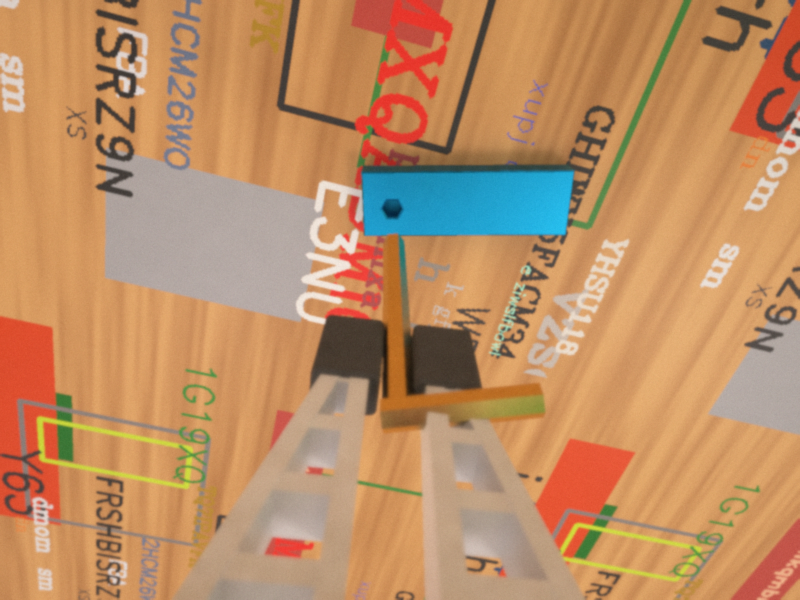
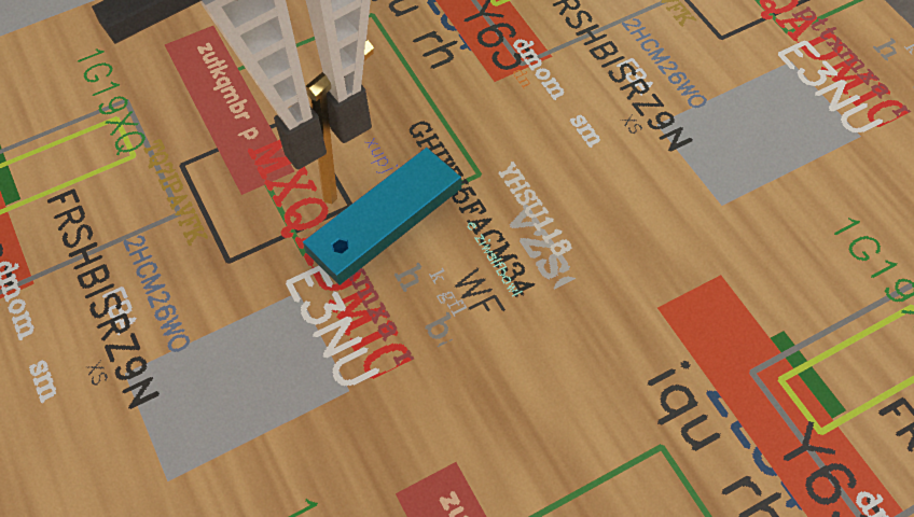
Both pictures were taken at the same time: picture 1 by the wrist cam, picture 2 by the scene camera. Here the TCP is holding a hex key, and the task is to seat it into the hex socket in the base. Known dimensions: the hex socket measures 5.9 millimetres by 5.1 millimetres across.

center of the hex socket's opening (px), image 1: (392,209)
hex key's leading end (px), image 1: (393,241)
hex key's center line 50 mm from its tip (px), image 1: (398,374)
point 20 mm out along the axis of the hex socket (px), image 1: (390,232)
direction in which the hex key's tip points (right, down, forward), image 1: [-0.02, -0.52, 0.85]
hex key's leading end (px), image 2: (329,198)
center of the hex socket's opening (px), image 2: (340,245)
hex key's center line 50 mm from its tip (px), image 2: (319,107)
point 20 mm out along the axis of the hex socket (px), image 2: (332,215)
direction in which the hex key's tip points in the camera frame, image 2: [-0.06, 0.47, 0.88]
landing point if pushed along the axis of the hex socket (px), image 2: (341,242)
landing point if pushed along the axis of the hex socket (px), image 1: (395,207)
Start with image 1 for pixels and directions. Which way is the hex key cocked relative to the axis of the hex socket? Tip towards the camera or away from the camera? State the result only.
towards
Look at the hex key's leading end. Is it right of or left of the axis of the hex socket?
right
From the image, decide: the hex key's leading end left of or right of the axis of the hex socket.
right
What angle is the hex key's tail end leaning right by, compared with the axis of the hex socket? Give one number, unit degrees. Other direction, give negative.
2
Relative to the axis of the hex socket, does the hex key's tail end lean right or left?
right
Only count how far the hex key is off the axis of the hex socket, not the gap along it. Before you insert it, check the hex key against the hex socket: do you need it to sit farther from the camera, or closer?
Farther
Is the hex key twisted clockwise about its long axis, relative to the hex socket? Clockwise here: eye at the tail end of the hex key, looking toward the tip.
no
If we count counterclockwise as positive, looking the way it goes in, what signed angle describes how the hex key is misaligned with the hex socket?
6°
